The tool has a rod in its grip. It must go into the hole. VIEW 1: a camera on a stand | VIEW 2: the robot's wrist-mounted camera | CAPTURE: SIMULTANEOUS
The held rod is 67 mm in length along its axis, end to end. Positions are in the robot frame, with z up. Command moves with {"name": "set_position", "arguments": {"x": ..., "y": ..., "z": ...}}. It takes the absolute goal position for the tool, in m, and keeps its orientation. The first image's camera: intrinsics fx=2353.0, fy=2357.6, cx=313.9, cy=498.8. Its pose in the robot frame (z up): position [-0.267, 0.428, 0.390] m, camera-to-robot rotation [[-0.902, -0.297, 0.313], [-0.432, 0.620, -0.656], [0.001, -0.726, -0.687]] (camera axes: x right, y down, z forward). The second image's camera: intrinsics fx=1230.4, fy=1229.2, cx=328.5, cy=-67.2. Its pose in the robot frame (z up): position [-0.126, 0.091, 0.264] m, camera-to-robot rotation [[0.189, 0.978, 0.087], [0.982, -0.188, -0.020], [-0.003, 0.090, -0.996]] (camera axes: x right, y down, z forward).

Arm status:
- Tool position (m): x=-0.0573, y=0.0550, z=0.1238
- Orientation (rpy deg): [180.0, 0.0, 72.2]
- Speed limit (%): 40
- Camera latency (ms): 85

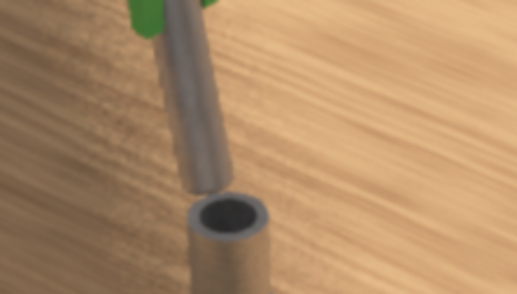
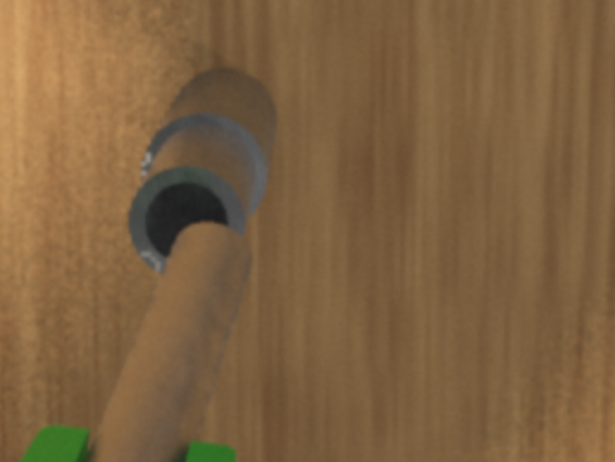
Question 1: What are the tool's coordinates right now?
x=-0.0573, y=0.0550, z=0.1238
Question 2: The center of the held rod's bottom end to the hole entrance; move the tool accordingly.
{"name": "set_position", "arguments": {"x": -0.0588, "y": 0.0498, "z": 0.1135}}
